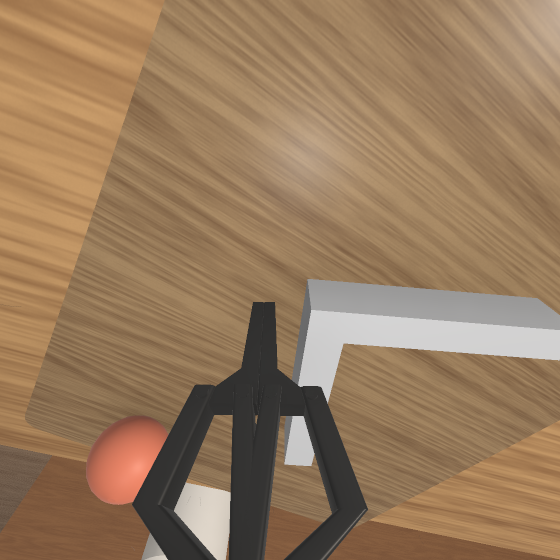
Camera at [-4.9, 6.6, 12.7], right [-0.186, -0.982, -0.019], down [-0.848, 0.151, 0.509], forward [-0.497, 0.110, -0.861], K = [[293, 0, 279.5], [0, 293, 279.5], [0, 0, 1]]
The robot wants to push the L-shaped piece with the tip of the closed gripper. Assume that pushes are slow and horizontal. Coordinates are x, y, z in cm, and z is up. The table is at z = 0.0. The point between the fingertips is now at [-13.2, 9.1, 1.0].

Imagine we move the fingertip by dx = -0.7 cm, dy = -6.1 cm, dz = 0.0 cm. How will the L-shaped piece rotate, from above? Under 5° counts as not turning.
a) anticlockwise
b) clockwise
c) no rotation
b
